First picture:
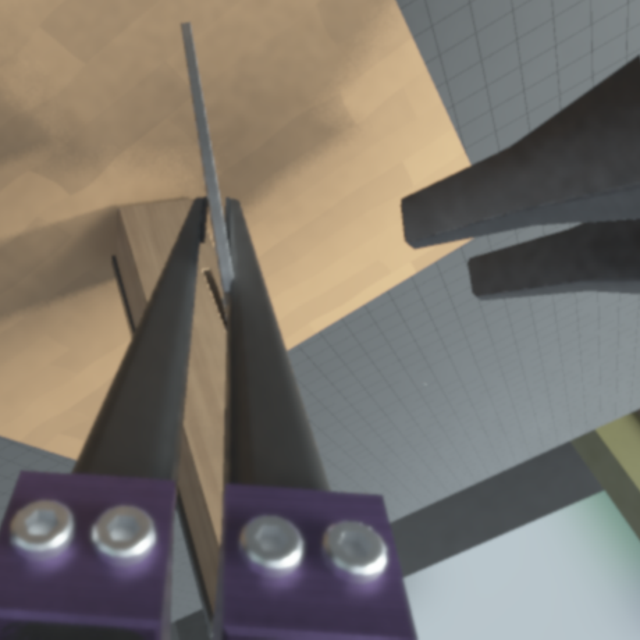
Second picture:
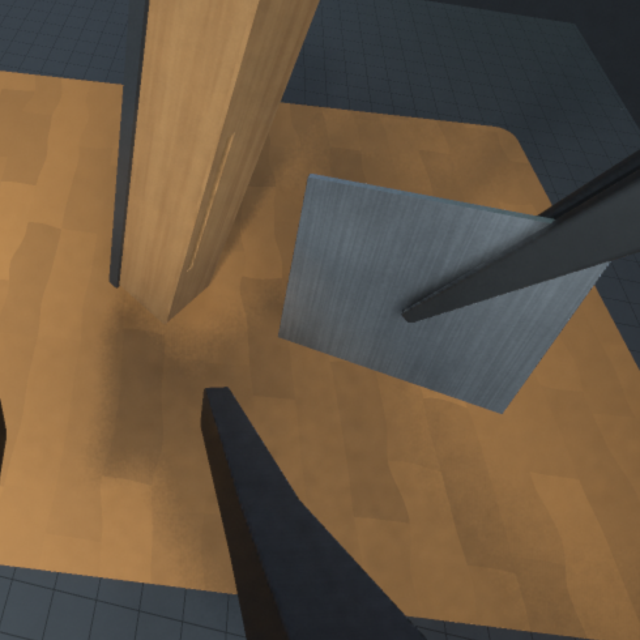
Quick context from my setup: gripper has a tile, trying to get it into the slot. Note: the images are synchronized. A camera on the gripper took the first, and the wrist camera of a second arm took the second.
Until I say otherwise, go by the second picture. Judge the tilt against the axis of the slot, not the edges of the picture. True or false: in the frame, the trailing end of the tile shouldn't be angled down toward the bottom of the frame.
False

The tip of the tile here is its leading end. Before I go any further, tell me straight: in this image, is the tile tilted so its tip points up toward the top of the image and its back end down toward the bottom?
No

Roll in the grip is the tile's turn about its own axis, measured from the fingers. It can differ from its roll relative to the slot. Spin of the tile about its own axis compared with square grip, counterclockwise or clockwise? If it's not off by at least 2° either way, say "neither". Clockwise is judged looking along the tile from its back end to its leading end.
counterclockwise

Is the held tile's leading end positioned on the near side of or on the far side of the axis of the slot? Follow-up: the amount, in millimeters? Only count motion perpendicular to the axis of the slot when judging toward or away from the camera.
far side, 7.5 mm

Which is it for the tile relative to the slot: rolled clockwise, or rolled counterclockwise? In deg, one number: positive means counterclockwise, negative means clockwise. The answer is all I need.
-8
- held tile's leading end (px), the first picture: (223, 274)
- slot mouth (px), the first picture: (234, 342)
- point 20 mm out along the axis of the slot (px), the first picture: (242, 305)
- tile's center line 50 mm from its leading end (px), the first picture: (212, 193)
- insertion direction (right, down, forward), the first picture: [-0.09, 0.67, 0.74]
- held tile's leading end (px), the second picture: (291, 265)
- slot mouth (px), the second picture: (206, 213)
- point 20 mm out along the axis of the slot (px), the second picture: (252, 247)
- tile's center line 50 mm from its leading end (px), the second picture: (464, 312)
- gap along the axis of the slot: 32.5 mm
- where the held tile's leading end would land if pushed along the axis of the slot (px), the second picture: (217, 210)
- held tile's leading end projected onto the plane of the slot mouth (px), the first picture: (211, 336)

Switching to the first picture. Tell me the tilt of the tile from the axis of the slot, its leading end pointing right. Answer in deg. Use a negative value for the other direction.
6

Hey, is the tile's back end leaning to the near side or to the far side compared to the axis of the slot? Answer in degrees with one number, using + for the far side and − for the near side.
-21

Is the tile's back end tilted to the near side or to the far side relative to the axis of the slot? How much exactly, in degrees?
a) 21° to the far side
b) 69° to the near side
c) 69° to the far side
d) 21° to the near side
d
